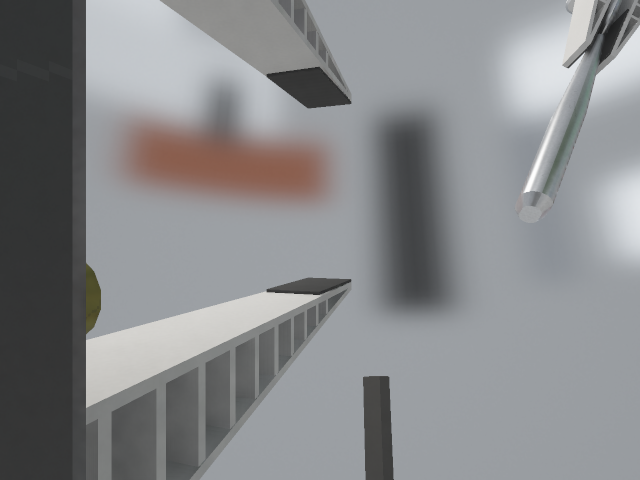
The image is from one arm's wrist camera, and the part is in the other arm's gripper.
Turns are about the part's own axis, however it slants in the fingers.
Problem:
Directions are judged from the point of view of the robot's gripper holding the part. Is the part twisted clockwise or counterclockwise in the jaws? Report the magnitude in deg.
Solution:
clockwise, 14.8°

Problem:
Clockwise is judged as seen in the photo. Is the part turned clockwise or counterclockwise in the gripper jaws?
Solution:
counterclockwise

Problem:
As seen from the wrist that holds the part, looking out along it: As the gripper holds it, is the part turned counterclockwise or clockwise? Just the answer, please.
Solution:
clockwise

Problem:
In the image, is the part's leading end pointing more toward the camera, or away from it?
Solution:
toward
